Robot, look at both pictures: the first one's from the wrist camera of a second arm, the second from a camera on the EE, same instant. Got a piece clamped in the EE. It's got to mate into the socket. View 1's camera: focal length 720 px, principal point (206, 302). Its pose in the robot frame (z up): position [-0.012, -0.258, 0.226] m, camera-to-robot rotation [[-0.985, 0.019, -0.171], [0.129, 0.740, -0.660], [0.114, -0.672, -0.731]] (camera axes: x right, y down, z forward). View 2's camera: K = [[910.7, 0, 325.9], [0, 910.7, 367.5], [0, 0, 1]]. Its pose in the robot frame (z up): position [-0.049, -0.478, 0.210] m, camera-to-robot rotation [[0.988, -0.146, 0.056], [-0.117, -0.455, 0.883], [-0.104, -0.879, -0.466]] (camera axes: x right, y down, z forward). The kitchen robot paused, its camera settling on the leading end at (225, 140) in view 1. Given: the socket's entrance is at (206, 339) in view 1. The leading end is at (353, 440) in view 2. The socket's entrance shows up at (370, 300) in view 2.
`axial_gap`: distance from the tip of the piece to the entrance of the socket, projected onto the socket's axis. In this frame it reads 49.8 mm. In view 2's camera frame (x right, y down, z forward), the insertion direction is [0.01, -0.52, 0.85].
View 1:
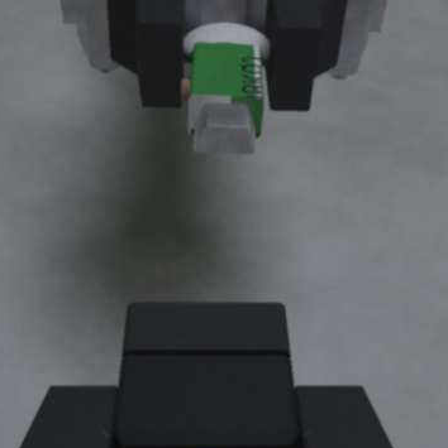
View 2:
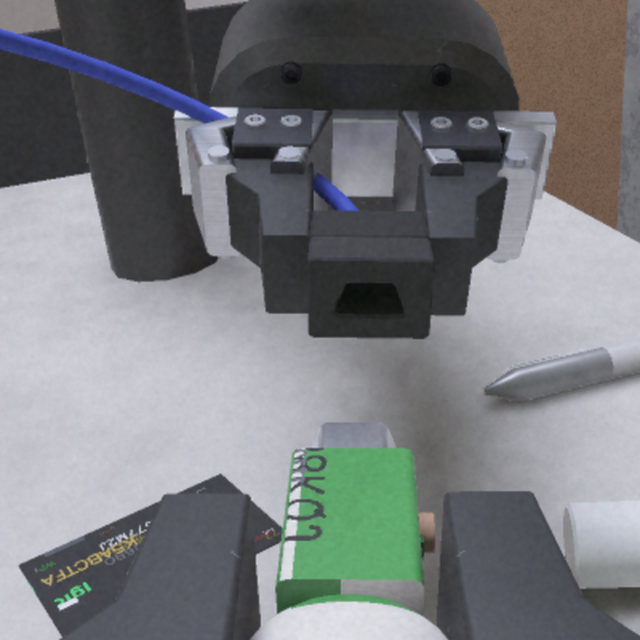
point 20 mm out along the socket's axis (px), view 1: (206, 255)
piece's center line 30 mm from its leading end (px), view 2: (350, 602)
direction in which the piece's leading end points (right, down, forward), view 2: [0.04, -0.50, 0.86]
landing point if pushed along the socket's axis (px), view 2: (350, 277)
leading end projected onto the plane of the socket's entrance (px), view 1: (231, 318)
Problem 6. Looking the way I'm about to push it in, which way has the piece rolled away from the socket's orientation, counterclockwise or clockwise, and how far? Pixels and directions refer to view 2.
Counterclockwise, 2°.
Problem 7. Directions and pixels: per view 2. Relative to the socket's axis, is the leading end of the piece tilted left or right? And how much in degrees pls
right, 1°
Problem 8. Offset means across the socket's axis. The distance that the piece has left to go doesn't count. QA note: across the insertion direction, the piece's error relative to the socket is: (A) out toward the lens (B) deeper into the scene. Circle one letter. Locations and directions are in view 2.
A
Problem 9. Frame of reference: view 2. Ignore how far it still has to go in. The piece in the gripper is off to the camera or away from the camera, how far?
To the camera, 4.8 mm.
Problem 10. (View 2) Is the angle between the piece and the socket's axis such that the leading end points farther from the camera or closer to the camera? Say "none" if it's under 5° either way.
none
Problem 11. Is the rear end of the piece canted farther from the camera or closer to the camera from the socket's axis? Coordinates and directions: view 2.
closer
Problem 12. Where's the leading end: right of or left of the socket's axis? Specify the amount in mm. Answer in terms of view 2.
left, 3.4 mm
